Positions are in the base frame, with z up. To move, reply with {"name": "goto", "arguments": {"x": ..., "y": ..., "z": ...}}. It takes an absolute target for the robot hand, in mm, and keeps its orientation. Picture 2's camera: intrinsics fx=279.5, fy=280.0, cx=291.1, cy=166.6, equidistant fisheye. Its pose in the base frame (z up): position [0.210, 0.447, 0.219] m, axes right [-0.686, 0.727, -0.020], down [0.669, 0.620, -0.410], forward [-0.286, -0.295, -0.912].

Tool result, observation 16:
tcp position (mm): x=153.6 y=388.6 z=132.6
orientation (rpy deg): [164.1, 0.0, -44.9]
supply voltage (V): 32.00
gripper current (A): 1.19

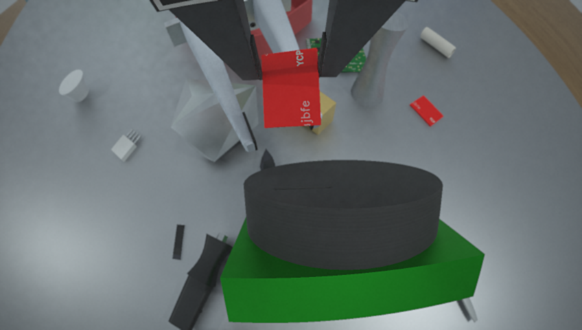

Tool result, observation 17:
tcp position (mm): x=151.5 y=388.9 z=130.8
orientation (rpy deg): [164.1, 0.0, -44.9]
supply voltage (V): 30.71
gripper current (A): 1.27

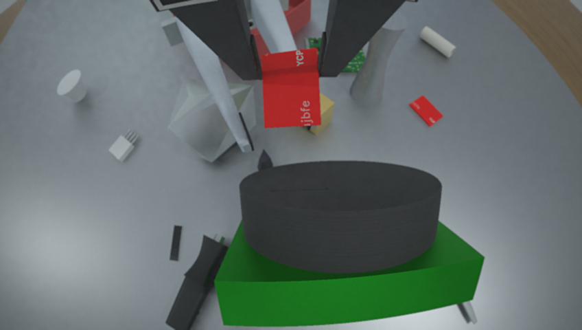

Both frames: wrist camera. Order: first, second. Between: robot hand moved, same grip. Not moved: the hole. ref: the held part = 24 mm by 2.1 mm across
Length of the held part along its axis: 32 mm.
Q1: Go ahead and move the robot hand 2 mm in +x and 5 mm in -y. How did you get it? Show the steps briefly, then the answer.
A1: Now at x=151.5 y=388.9 z=130.8
Move by x=2.0 y=-5.0 z=0.0
x: 151.5 + 2.0 = 153.5
y: 388.9 - 5.0 = 383.9
z: 130.8 + 0.0 = 130.8
=> {"name": "goto", "arguments": {"x": 153.5, "y": 383.9, "z": 130.8}}
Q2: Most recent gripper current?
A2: 1.27 A
